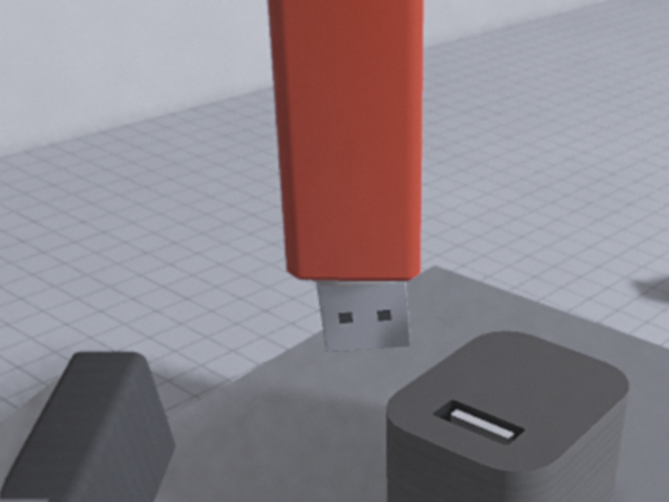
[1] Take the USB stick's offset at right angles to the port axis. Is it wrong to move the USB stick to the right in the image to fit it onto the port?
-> No
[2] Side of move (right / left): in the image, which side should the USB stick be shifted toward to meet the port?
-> Right
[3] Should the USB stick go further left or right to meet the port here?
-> right
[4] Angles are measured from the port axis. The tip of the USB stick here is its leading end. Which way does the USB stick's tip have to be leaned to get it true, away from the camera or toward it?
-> Toward
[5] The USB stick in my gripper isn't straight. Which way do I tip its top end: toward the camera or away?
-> Away from the camera.
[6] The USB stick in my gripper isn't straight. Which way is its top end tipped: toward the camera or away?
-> Toward the camera.
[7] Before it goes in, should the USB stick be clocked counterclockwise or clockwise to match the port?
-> clockwise
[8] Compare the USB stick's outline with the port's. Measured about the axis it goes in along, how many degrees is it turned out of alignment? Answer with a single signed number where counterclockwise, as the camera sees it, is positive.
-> +39.2 degrees
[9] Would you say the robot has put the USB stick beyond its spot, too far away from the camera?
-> Yes
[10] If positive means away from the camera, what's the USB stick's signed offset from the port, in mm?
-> +12.1 mm
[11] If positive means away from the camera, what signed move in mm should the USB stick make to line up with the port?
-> -12.1 mm
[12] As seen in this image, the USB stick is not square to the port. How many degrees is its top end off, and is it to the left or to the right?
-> 4.2 degrees, to the left
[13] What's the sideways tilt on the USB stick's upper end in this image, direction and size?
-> Left, 4.2°
